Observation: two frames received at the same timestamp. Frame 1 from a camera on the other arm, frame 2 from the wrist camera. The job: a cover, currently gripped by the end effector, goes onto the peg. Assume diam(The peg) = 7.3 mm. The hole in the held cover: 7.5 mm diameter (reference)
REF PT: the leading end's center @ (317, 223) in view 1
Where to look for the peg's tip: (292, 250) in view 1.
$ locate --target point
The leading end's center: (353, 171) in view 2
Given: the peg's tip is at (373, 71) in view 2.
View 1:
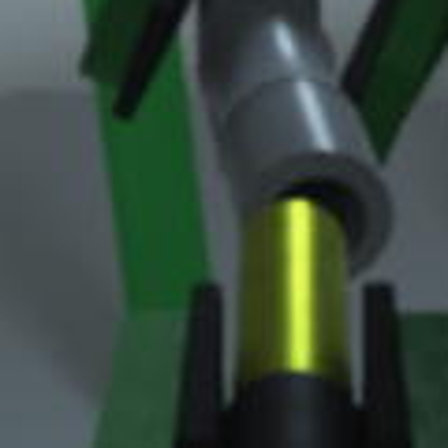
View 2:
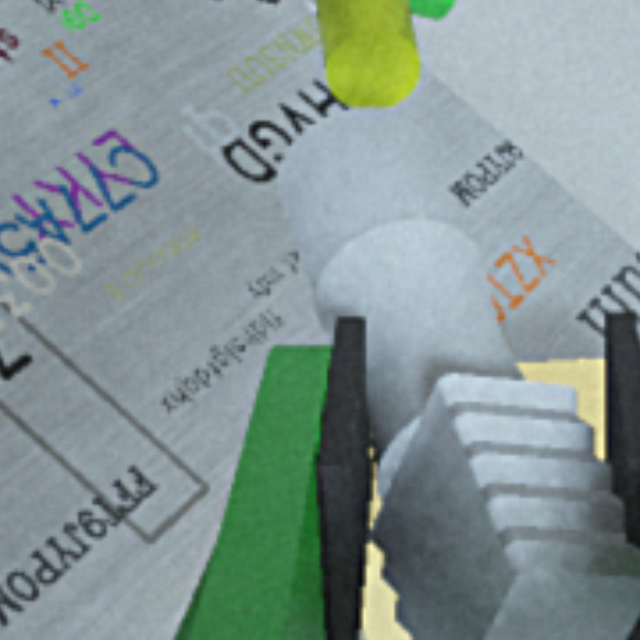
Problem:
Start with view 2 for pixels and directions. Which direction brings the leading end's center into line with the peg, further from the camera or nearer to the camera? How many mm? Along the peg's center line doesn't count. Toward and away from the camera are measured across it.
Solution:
Nearer, 1.2 mm
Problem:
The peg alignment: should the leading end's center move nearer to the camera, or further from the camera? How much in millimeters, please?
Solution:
Nearer, 1.2 mm
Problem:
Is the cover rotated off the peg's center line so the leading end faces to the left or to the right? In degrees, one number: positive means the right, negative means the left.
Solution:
-8
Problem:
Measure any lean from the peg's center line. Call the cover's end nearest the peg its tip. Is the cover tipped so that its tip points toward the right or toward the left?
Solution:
Its tip points toward the left.
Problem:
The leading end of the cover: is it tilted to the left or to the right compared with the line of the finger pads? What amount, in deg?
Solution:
Left, 15 degrees
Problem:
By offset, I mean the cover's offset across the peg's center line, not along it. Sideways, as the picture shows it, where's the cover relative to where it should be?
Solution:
Too far left
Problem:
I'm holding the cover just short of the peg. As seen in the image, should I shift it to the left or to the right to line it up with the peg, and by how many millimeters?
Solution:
To the right, 2.7 mm
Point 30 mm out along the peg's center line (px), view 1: (292, 101)
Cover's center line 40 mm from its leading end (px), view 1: (253, 29)
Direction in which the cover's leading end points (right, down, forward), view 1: [0.10, 0.45, -0.89]
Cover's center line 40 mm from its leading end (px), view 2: (515, 577)
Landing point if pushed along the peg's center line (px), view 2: (341, 90)
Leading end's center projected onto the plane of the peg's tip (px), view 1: (318, 281)
